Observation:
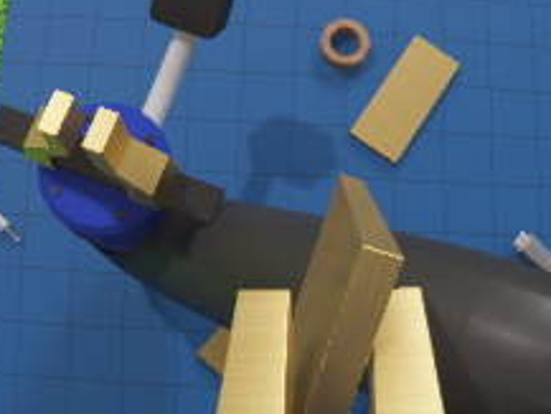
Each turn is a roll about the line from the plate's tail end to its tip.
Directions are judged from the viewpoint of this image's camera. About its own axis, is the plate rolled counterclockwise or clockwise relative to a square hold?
Clockwise

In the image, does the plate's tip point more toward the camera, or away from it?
Away

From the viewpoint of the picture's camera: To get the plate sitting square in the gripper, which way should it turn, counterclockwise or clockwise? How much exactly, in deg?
Counterclockwise, 19.1°

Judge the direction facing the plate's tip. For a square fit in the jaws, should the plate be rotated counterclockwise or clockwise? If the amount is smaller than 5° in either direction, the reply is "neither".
Clockwise
